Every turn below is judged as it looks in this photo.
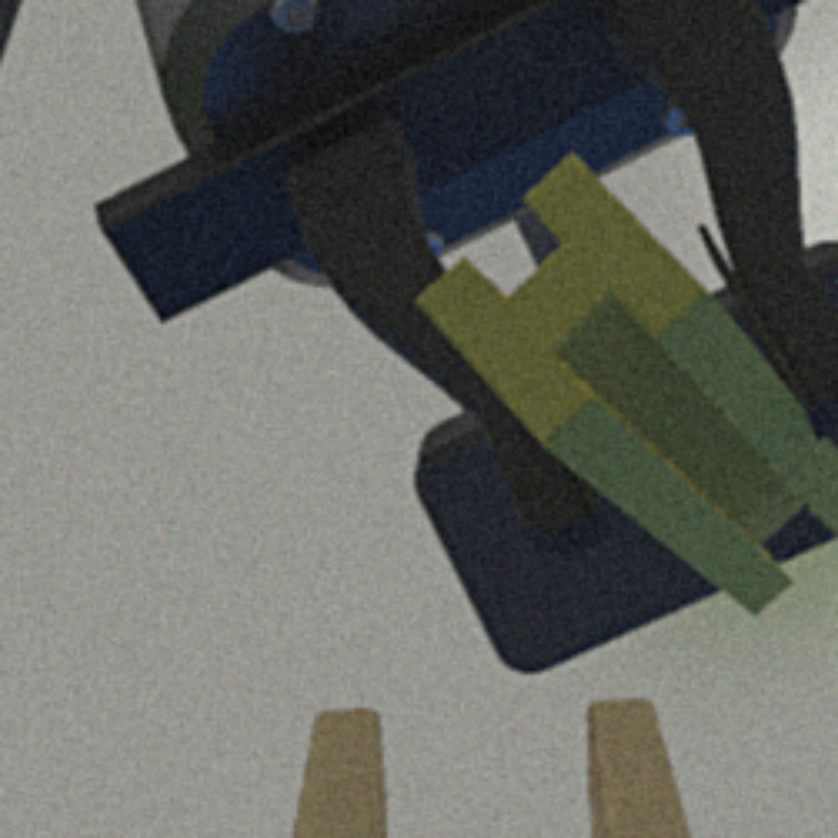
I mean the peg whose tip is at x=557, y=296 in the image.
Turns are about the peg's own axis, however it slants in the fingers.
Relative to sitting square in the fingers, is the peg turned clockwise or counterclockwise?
Counterclockwise
